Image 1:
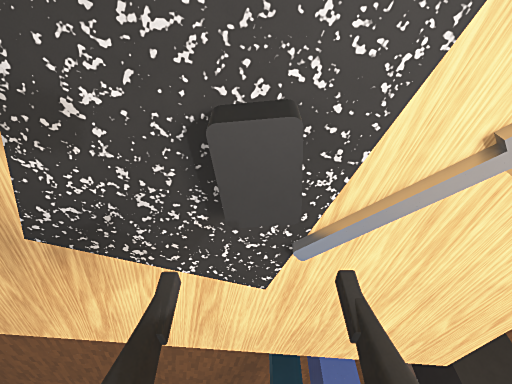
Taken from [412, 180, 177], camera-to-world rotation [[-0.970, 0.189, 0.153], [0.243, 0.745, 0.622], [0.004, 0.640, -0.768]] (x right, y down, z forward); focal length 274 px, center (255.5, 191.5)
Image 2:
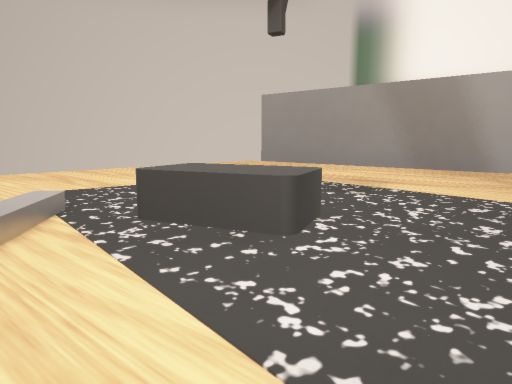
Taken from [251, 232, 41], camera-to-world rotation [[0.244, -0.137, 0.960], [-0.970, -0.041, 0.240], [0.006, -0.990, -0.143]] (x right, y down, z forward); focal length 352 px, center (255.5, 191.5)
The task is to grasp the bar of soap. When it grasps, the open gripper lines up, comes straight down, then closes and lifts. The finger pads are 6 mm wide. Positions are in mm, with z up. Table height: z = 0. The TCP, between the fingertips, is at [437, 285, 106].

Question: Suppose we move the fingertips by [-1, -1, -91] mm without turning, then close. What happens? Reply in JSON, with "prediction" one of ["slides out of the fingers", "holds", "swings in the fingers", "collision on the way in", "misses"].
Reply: {"prediction": "holds"}

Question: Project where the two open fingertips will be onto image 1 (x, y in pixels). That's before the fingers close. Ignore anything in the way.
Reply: [208, 161] and [308, 160]

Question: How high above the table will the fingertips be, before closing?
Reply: 15 mm

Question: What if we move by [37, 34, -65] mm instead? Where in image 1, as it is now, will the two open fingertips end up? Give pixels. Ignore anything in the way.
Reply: [170, 232] and [266, 231]

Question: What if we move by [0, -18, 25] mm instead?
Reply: [143, 311] and [349, 310]

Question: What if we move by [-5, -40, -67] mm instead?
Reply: [184, 125] and [313, 124]

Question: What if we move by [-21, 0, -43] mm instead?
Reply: [231, 203] and [357, 202]
